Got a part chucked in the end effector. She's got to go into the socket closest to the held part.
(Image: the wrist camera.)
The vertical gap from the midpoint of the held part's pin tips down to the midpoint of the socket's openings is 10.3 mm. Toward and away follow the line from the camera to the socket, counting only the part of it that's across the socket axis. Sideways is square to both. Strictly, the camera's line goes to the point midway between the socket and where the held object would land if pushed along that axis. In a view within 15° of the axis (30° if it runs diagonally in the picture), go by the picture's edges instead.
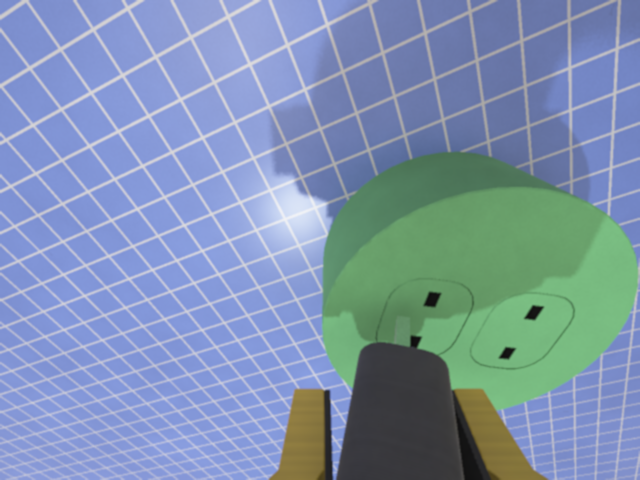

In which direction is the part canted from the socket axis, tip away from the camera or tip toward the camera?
away
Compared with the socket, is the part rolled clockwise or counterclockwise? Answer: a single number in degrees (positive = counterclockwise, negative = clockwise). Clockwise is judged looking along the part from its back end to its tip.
9
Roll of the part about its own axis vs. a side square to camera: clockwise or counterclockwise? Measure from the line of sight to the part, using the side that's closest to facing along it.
clockwise
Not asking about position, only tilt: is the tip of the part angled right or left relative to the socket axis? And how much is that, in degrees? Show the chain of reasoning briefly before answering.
Tip at (398,345)
30 mm back along its center line: (394,431)
If it were straight, that would be at (422,435)
The difference has a component of 25.2 px left
At about 3.77 px/mm, that's 25.2 / 3.77 = 6.7 mm
Its back end leans asin(6.7 / 30) = 13° that way, so its tip points right
Answer: right, 13°
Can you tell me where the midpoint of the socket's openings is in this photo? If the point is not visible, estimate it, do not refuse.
(422,321)
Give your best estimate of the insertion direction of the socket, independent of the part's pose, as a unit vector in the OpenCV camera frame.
[0.02, -0.48, 0.88]
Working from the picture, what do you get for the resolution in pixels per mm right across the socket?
2.7
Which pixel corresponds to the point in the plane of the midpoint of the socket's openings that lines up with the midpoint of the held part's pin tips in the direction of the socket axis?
(392,324)
